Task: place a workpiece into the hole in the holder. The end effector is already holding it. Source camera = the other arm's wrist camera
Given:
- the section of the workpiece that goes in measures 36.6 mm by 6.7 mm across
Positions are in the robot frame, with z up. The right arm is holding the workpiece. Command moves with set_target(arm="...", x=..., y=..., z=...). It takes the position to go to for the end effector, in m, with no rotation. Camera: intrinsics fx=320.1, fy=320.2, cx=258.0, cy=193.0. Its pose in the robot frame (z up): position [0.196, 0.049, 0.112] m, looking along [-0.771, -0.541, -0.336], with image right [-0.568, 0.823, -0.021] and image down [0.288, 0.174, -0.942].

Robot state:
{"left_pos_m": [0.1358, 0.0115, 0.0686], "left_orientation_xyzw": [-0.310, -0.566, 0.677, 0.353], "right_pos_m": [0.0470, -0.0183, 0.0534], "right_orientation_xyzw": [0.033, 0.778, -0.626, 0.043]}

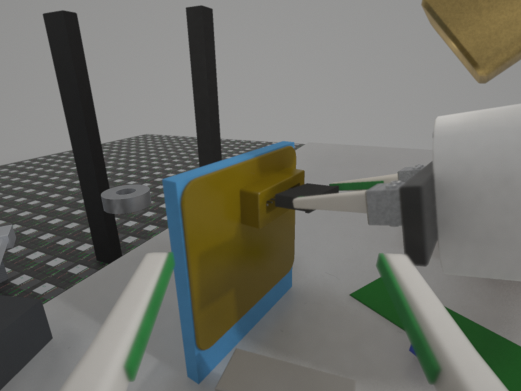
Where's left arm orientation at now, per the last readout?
[-0.310, -0.566, 0.677, 0.353]
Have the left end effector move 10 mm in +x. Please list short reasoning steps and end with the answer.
Now at [0.1358, 0.0115, 0.0686]
Move by [0.0100, 0.0000, 0.0000]
x: 0.1358 + 0.0100 = 0.1458
y: 0.0115 + 0.0000 = 0.0115
z: 0.0686 + 0.0000 = 0.0686
Answer: set_target(arm="left", x=0.1458, y=0.0115, z=0.0686)
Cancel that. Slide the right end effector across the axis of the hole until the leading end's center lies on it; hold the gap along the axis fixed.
set_target(arm="right", x=0.0504, y=-0.0183, z=0.0520)
